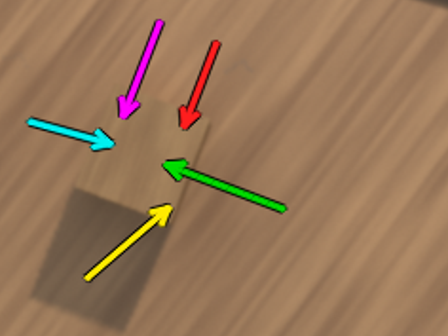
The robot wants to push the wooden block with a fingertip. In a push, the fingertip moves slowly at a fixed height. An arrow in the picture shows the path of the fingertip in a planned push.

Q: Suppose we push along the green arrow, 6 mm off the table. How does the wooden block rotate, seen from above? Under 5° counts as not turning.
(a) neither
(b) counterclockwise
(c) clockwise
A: a
